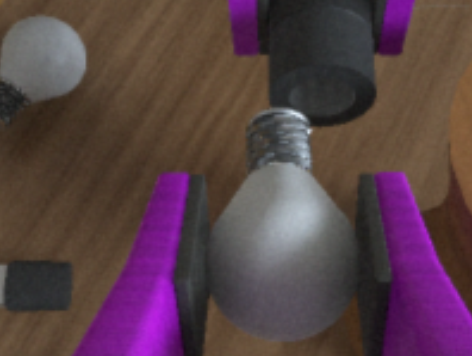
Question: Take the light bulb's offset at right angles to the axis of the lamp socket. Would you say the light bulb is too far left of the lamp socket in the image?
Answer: Yes
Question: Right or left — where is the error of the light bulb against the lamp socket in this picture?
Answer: Left
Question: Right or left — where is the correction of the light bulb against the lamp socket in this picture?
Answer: Right
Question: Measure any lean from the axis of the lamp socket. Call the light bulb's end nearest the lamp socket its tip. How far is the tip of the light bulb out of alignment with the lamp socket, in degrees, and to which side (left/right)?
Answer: 1.6 degrees, left
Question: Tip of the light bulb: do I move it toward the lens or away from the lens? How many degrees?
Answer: Toward the lens, 1.7°
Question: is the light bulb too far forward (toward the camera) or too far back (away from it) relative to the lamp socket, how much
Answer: too far forward, 5.6 mm
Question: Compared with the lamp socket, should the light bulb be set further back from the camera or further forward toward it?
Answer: Further back
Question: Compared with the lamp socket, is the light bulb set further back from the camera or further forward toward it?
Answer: Further forward
